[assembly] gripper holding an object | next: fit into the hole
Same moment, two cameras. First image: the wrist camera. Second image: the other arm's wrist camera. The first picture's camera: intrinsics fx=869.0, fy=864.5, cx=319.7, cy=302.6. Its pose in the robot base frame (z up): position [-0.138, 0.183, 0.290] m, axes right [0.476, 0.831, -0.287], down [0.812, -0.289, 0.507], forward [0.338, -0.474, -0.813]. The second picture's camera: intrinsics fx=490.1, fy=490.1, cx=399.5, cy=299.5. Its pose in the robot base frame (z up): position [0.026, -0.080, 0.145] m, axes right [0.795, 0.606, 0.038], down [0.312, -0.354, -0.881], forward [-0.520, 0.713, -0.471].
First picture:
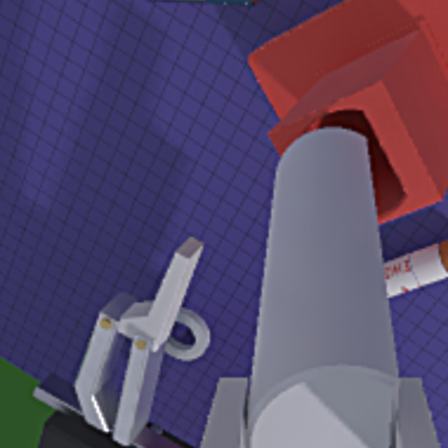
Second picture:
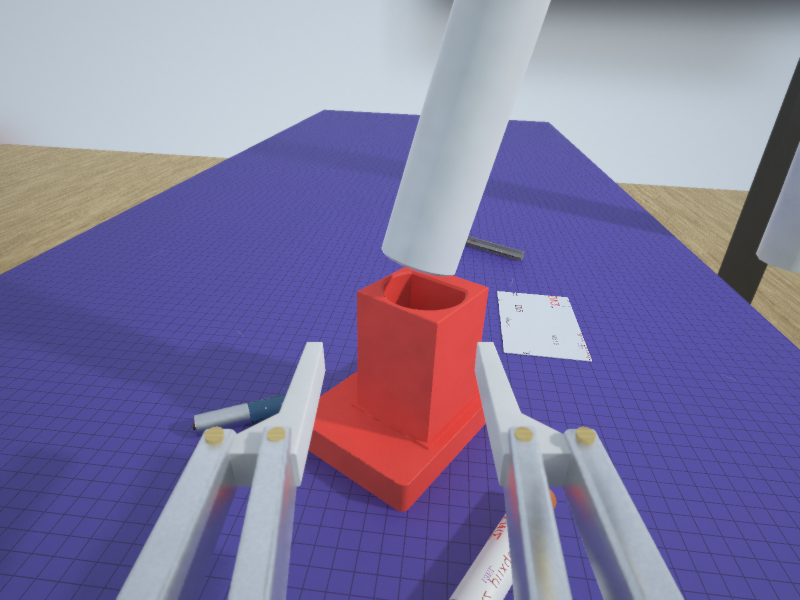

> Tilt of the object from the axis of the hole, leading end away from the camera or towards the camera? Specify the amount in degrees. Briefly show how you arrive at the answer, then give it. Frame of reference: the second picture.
If it were straight, the object would be seen about 66° from end-on
It's seen about 76° from end-on
Its back end leans 76 - 66 = 10° away from the camera, so its leading end points towards the camera
Answer: Towards, 10°

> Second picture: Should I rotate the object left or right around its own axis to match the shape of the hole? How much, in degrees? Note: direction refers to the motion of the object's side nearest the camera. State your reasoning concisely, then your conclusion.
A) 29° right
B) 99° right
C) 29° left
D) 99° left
Across its leading end, its midline runs from (394, 257) to (442, 265)
Matched to the hole, that would run from (403, 263) to (433, 260)
So it's rolled about 29° left
Answer: A

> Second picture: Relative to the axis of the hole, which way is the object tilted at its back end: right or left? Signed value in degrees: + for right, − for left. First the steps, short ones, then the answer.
Leading end at (419, 261)
50 mm back along its center line: (458, 140)
If it were straight, that would be at (426, 137)
The difference has a component of 32.1 px right
At about 2.67 px/mm, that's 32.1 / 2.67 = 12.0 mm
Its back end leans asin(12.0 / 50) = 14° that way, so its leading end points left
Answer: +14

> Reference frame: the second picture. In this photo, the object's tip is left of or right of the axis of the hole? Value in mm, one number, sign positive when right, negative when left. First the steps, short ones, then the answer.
Leading end at (419, 261), hole at (424, 288)
Gap along the axis ≈ 12.9 mm
Pushed straight in, it lands at (417, 289)
Its miss has a component of 6.7 px left
Scale that way ≈ 2.33 px/mm
Offset = 6.7 / 2.33 = 2.9 mm
Answer: -2.9
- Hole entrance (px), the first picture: (353, 166)
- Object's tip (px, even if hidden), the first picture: (332, 180)
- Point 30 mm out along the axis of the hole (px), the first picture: (325, 207)
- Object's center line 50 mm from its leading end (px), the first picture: (334, 257)
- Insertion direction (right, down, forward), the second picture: [-0.04, 0.88, 0.47]
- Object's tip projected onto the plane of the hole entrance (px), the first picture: (343, 164)

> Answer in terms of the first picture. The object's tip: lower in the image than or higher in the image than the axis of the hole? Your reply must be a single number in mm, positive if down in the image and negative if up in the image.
-0.4
